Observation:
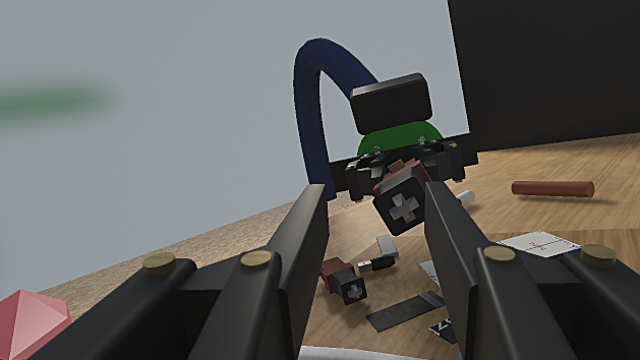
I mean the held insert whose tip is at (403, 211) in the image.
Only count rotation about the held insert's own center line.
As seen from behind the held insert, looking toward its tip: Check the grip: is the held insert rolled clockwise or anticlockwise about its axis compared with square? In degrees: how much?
19° clockwise

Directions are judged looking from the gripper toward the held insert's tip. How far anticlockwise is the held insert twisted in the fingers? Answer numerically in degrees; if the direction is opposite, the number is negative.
-19
